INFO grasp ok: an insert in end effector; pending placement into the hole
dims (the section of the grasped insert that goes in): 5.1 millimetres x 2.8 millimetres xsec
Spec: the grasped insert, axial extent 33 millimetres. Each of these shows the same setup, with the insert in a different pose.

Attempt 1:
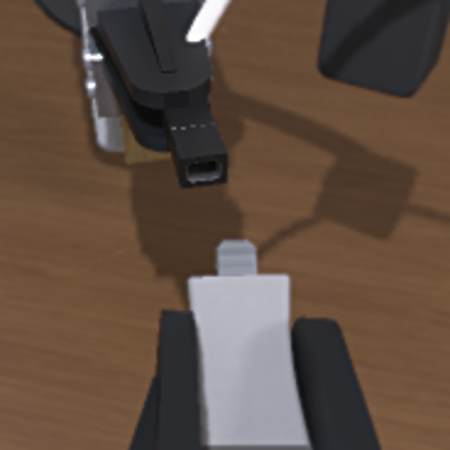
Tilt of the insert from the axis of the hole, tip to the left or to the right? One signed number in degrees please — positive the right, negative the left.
11
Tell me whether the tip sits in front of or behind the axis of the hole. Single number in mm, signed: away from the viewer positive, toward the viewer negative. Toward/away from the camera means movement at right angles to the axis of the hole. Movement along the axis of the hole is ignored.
-12
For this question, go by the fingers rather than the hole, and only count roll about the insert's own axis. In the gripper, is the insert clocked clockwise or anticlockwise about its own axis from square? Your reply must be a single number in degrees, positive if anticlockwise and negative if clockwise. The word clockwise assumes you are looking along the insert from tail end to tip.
8

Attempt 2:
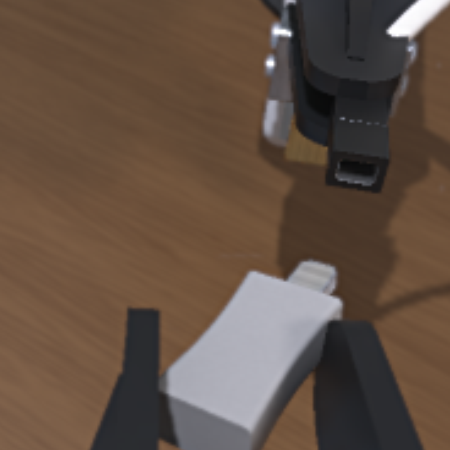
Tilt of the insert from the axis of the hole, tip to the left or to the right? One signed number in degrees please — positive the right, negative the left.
20
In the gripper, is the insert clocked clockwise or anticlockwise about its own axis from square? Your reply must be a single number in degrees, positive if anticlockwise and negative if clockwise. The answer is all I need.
7

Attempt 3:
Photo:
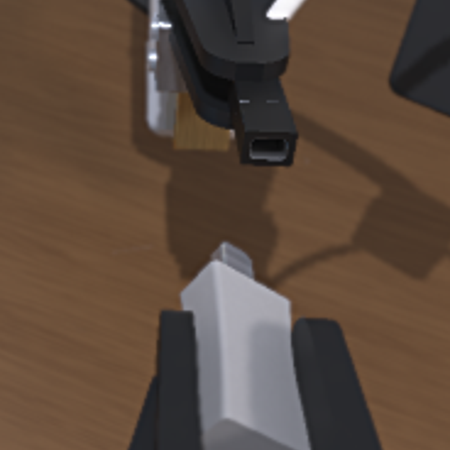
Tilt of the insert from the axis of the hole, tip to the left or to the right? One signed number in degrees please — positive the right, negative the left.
2
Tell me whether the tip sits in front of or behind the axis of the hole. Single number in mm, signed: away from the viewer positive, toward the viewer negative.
-3
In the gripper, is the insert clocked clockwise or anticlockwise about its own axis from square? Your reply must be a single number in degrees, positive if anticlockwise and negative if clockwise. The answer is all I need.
-31

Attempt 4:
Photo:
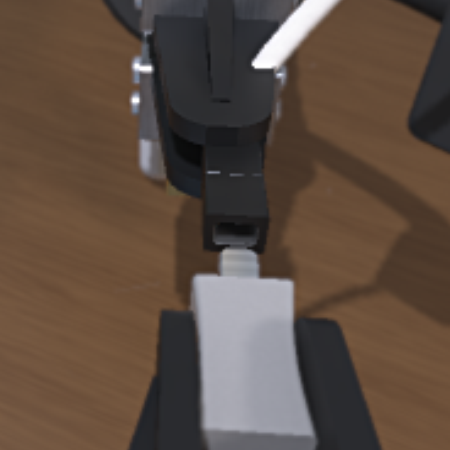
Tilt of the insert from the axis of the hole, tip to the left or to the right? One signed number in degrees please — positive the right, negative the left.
0
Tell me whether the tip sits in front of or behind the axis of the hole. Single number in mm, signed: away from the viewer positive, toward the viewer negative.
0
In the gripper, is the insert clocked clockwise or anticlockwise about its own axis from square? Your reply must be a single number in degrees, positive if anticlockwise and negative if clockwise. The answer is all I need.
1

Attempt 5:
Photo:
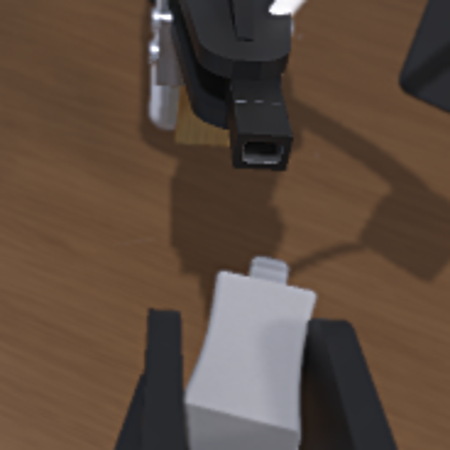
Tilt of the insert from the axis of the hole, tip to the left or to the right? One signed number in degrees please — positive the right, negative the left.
11
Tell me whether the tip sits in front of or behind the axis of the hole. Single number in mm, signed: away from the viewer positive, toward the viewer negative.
2
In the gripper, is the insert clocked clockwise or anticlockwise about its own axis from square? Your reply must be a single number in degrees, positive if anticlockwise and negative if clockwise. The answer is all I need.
-3

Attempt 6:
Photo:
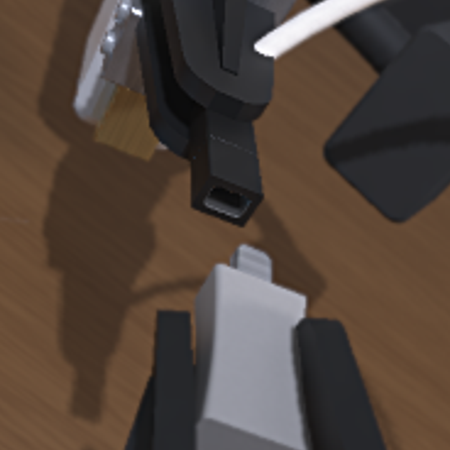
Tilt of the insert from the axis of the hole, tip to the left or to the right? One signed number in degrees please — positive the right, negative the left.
5
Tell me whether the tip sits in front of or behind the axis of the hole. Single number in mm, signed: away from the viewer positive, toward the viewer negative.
1
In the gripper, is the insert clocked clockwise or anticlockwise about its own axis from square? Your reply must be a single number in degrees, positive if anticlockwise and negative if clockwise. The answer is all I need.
-19
